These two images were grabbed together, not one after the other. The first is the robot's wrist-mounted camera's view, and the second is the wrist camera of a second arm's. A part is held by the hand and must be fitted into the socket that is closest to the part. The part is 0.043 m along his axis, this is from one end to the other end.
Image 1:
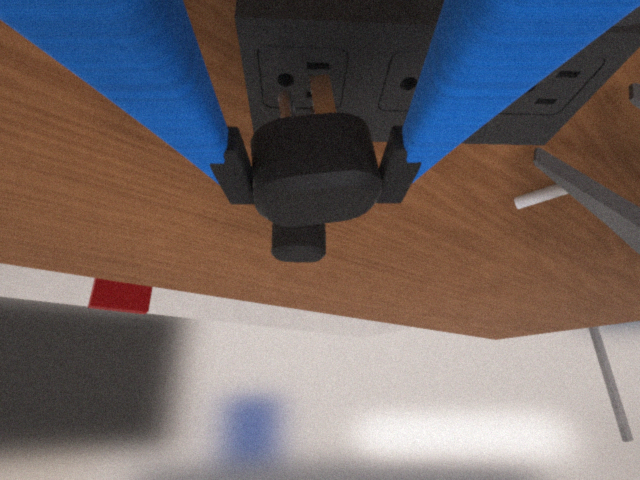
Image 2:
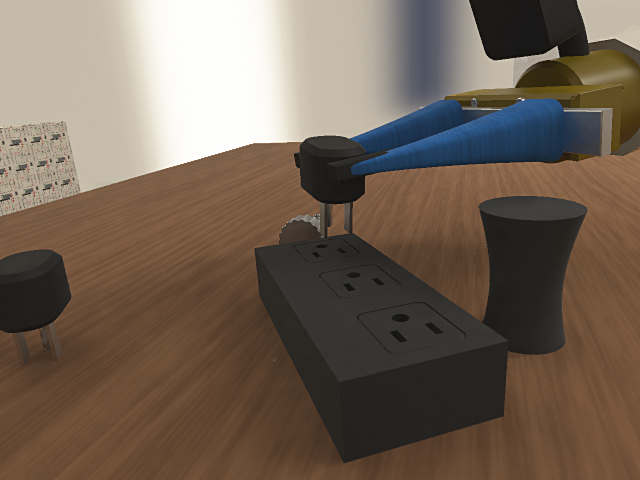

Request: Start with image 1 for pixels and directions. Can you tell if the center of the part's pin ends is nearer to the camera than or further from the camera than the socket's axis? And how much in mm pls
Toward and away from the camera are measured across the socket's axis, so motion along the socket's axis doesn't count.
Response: 4 mm nearer

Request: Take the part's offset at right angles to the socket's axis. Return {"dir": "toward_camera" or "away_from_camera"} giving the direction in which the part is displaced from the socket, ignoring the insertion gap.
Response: {"dir": "toward_camera"}

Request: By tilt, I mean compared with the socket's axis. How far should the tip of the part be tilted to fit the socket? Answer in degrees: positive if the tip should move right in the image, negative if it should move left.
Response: +6°

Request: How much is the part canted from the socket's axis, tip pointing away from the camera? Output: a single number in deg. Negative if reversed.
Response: 1

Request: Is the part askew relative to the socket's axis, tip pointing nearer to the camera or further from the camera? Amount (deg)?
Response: 1° further

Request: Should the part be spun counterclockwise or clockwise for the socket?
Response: Clockwise

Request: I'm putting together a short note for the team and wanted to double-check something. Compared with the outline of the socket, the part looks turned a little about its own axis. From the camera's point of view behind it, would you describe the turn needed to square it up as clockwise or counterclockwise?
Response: Clockwise
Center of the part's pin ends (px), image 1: [303, 93]
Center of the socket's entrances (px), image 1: [302, 80]
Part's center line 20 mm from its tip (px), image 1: [310, 142]
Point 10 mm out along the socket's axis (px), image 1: [302, 102]
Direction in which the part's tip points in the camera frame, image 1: [-0.13, -0.91, 0.40]
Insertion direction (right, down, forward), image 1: [-0.02, -0.92, 0.40]
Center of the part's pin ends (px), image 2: [332, 229]
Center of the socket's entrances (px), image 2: [325, 249]
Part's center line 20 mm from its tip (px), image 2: [332, 190]
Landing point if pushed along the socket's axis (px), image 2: [333, 248]
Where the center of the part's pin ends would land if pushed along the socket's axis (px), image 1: [303, 71]

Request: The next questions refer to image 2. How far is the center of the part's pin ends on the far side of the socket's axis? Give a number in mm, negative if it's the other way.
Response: 1

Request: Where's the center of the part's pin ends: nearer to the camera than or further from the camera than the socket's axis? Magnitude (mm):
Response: 1 mm further
